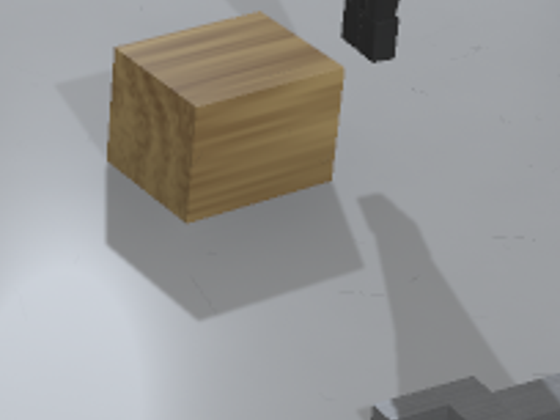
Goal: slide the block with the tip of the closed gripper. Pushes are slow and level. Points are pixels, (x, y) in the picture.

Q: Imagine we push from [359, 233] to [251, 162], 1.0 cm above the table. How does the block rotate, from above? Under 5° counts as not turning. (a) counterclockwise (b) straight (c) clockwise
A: b
